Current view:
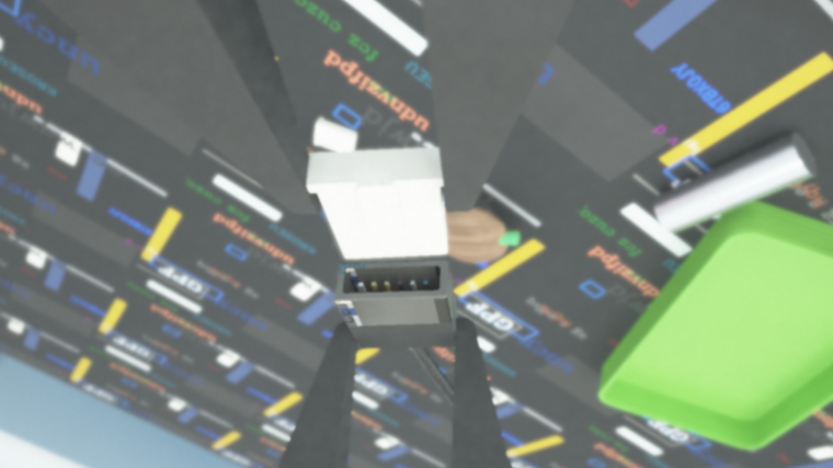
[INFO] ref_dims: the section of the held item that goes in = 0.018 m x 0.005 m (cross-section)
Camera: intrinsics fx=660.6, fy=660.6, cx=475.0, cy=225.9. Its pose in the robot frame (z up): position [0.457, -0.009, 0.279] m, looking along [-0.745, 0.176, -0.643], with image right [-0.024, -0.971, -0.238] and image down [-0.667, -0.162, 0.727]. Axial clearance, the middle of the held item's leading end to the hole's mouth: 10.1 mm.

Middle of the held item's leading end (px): x=396, y=244
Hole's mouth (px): x=391, y=279
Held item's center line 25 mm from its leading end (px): x=376, y=166
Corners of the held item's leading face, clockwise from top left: x=346, y=233, x=446, y=229, x=447, y=254, x=344, y=259
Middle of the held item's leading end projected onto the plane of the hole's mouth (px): x=404, y=272
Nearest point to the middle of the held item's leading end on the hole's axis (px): x=382, y=251
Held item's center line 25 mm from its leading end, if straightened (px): x=368, y=153
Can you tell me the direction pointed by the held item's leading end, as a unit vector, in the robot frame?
[-0.97, 0.07, -0.23]
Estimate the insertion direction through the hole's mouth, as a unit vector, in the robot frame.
[-0.99, 0.00, -0.15]
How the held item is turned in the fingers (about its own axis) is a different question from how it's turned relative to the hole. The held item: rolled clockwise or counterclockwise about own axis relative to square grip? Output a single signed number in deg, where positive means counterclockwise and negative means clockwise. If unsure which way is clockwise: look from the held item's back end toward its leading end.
2
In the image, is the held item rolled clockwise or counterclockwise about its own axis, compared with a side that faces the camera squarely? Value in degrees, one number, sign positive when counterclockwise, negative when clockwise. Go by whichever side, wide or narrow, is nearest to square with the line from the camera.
-13
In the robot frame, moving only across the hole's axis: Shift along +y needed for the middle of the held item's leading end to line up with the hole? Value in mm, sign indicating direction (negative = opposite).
2.0
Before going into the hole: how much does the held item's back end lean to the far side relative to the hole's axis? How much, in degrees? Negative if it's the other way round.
-6
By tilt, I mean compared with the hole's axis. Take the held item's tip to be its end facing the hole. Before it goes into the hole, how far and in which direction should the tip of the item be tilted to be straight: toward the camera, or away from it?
6° toward the camera
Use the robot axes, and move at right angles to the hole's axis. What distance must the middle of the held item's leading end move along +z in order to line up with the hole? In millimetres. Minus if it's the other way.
2.0
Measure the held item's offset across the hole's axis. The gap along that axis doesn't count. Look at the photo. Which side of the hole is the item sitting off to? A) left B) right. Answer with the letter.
B
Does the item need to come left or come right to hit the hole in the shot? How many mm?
Left, 2.7 mm
